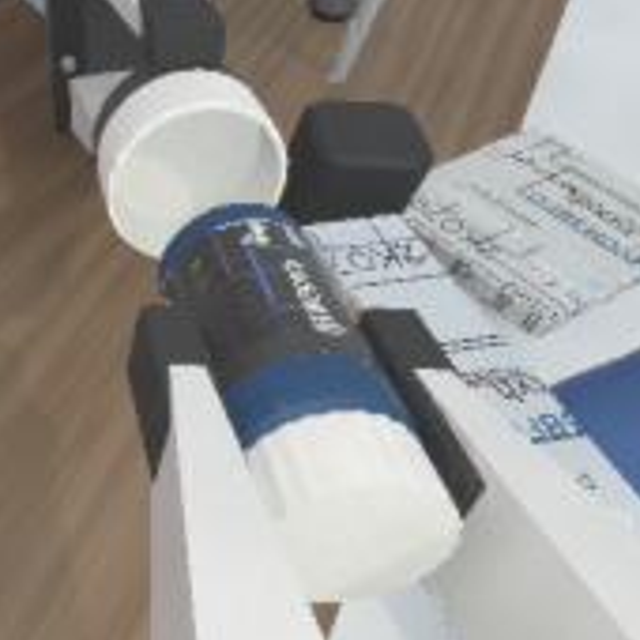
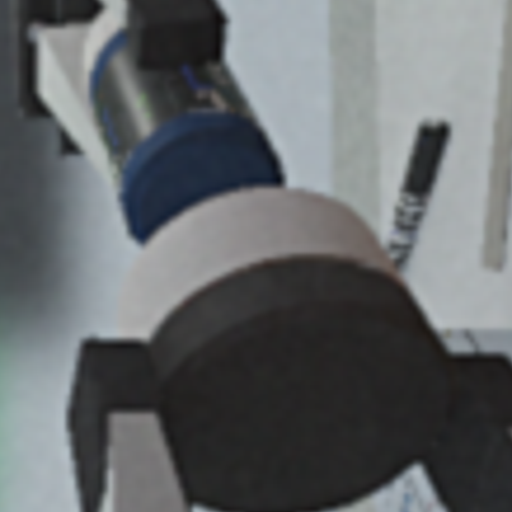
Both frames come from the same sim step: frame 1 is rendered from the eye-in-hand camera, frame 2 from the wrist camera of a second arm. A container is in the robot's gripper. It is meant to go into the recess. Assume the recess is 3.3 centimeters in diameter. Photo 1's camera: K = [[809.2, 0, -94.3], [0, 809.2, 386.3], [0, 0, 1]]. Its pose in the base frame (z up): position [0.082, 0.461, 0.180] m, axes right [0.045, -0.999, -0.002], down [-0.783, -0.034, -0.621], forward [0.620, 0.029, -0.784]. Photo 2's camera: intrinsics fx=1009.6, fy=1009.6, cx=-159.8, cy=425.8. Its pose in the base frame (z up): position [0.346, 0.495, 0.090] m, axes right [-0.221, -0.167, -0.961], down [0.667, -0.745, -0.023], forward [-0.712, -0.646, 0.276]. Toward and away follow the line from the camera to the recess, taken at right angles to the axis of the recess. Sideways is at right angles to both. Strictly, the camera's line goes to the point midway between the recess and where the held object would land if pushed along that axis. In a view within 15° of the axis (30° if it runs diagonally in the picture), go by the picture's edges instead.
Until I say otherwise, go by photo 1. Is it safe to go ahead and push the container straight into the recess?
Yes. It's lined up and straight, so guide it straight in.

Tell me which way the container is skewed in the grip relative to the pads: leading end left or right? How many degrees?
0.0°
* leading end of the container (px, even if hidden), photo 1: [226, 258]
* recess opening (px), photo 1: [195, 187]
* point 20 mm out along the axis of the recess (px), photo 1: [218, 239]
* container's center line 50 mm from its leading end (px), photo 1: [316, 462]
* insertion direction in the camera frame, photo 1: [0.05, -0.67, 0.74]
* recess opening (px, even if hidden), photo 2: [246, 300]
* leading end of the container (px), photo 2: [206, 205]
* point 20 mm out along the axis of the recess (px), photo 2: [215, 226]
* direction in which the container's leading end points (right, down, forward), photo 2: [-0.06, 0.67, -0.74]
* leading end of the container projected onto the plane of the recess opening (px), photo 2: [246, 300]
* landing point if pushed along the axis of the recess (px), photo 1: [195, 187]
